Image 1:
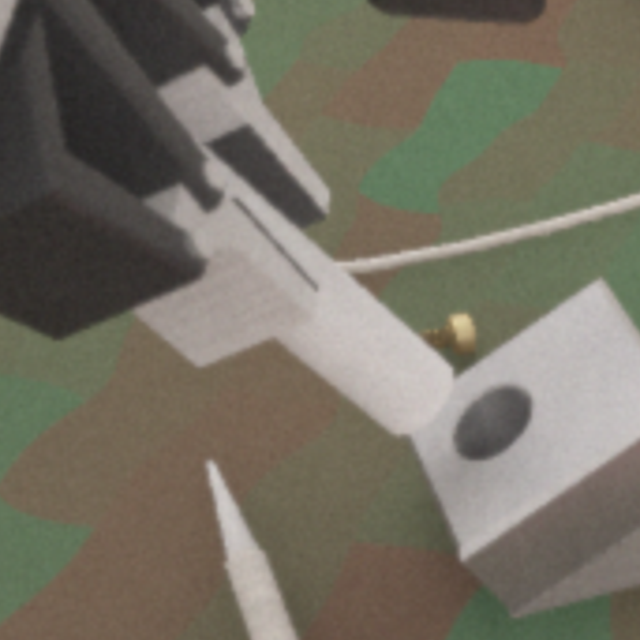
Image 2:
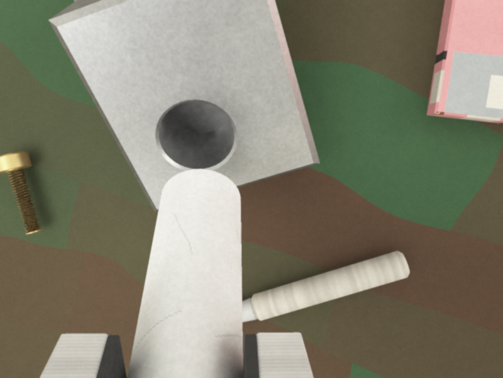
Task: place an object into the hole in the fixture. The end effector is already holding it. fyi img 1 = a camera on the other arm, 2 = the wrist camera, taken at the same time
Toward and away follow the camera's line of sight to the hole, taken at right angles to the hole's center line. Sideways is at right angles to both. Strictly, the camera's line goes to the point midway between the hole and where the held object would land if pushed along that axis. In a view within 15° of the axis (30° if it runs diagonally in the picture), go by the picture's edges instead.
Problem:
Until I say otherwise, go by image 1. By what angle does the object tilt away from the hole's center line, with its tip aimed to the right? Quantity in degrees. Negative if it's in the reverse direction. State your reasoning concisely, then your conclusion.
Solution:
Tip at [418, 397]
20 mm back along its center line: [347, 337]
If it were straight, that would be at [359, 332]
The difference has a component of 12.3 px to the left
At about 5.52 px/mm, that's 12.3 / 5.52 = 2.2 mm
Its rear end leans asin(2.2 / 20) = 6° that way, so its tip points to the right
Final answer: 6
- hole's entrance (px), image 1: [490, 421]
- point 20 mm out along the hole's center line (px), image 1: [437, 359]
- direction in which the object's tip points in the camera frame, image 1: [0.54, 0.51, 0.66]
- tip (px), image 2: [201, 199]
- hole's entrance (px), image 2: [196, 137]
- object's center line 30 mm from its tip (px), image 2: [190, 323]
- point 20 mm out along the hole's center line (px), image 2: [190, 184]
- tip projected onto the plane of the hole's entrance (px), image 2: [204, 165]
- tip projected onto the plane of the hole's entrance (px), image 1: [457, 440]
